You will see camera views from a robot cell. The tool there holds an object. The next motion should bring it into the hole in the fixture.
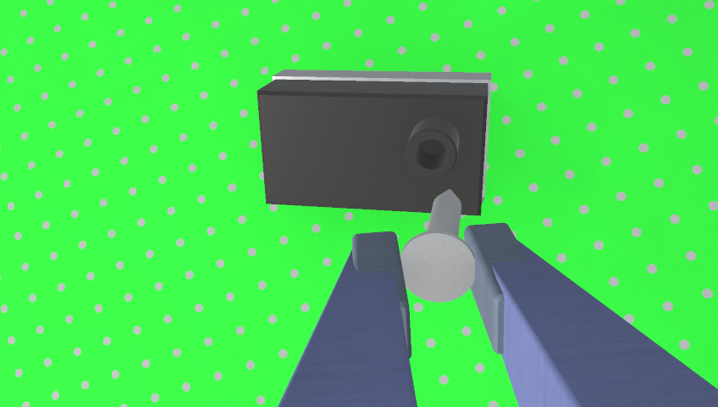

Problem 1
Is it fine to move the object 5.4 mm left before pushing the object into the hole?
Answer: Yes. It's already straight, so go ahead.
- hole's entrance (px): (430, 154)
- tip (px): (449, 191)
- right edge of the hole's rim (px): (446, 157)
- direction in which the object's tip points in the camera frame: [0.19, -0.37, 0.91]
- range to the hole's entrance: 14.3 cm
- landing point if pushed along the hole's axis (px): (454, 159)
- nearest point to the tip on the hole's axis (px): (422, 185)
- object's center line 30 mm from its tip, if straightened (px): (438, 261)
